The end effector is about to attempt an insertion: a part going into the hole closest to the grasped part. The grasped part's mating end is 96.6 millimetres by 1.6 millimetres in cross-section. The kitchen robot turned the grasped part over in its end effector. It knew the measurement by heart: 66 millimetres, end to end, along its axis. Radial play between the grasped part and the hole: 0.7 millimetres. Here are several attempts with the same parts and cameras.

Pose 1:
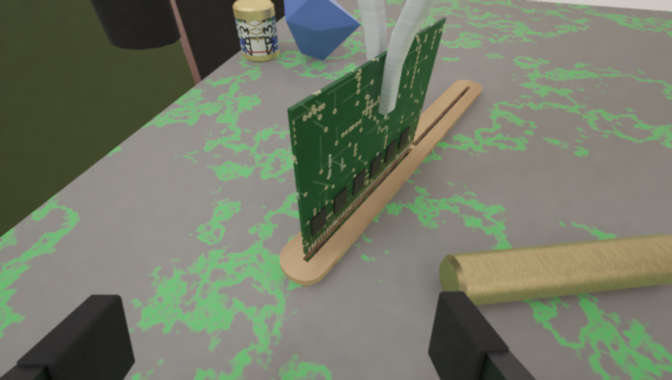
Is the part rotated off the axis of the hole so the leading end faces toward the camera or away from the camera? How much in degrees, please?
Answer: 0.0°

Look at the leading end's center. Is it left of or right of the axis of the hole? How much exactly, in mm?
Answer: 0 mm

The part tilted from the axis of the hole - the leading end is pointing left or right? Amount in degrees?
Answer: Left, 0.2°
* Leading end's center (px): (368, 188)
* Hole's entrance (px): (367, 194)
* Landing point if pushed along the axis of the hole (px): (367, 194)

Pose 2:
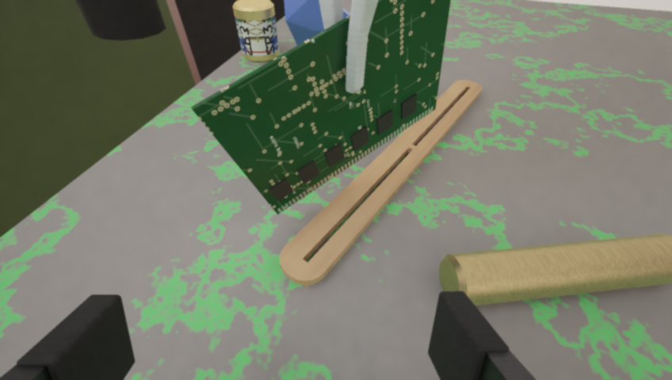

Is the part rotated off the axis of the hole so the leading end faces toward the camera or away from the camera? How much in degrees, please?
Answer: Away, 14.4°

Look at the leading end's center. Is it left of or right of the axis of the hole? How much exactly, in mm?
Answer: Left, 6 mm

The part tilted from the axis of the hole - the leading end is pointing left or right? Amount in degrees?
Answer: Right, 9.9°
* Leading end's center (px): (359, 158)
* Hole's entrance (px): (367, 194)
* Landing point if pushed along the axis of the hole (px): (357, 181)

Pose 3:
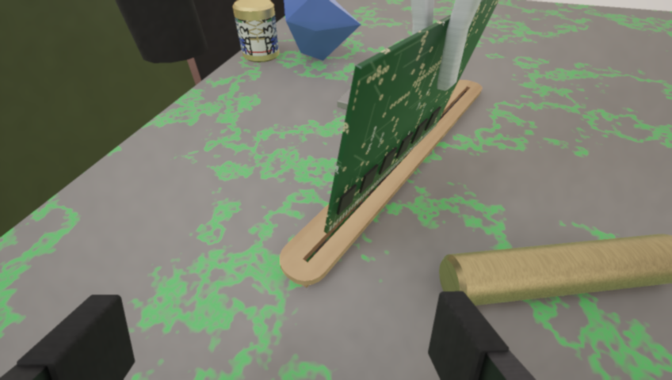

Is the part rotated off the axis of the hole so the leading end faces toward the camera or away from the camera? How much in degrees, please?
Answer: Away, 3.2°

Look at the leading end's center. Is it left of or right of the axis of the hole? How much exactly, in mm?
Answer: Right, 9 mm

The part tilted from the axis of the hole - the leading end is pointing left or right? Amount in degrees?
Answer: Left, 7.4°
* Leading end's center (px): (390, 169)
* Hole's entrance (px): (367, 194)
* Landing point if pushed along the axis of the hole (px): (385, 193)

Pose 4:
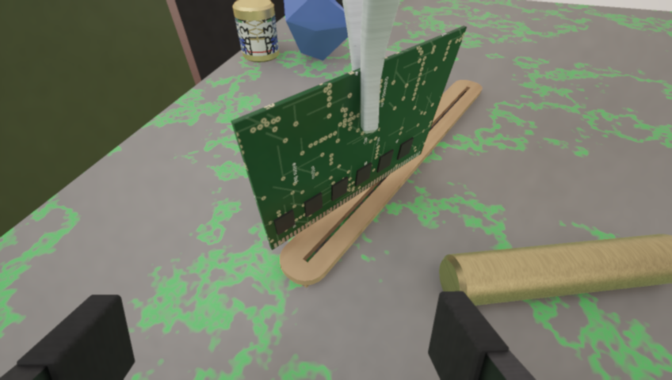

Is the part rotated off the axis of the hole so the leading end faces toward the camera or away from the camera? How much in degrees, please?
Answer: Away, 4.8°

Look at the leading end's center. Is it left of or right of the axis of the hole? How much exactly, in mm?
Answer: Left, 6 mm

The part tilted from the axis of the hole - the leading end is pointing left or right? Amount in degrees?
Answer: Left, 1.5°
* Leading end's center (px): (355, 194)
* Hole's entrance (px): (367, 194)
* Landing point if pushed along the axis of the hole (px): (355, 200)

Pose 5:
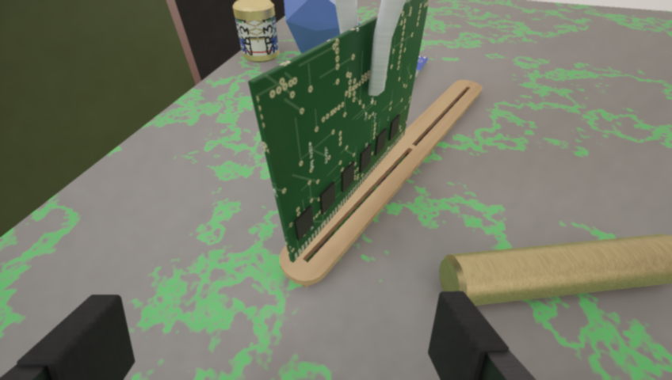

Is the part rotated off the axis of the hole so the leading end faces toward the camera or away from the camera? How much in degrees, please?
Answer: Toward, 1.2°

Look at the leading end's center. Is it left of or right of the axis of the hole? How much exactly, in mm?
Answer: Left, 5 mm

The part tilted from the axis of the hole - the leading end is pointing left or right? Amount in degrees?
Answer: Right, 2.0°
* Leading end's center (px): (359, 185)
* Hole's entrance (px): (367, 194)
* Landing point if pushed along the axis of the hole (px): (356, 206)

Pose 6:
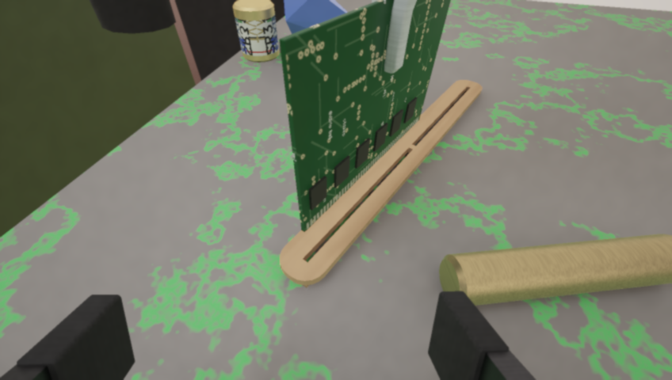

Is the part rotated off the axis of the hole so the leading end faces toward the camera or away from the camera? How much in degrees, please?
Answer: 0.0°

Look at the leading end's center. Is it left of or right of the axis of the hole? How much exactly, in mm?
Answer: 0 mm

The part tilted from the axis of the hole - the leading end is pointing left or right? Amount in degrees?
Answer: 0.0°
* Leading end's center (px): (371, 164)
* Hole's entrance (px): (367, 194)
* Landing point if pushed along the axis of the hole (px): (367, 194)

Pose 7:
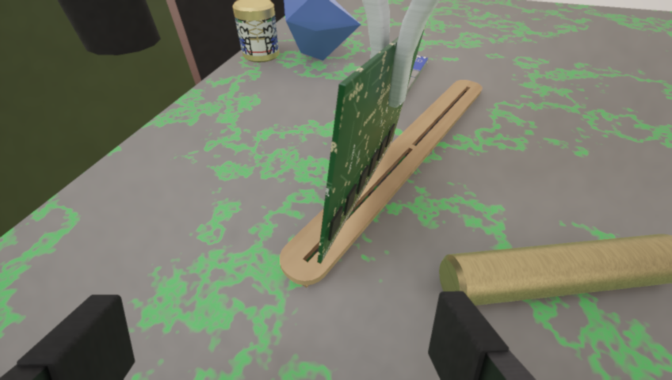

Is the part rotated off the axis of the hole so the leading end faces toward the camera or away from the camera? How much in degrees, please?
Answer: Toward, 5.0°

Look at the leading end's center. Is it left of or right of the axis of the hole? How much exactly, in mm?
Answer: Left, 3 mm

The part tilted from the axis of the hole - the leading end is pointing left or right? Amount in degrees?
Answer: Left, 4.8°
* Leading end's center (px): (363, 188)
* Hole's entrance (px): (367, 194)
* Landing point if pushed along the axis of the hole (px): (361, 200)
